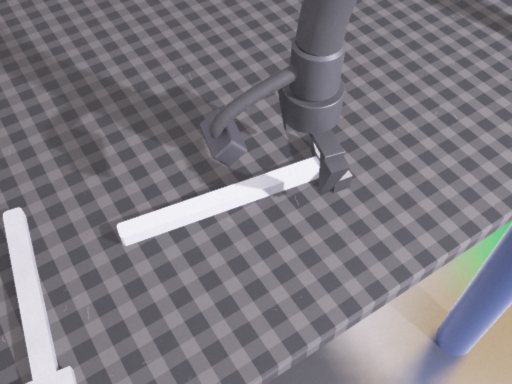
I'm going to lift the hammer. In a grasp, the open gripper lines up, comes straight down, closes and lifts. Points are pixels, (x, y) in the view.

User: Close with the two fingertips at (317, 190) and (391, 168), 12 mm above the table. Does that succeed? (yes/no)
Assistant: yes
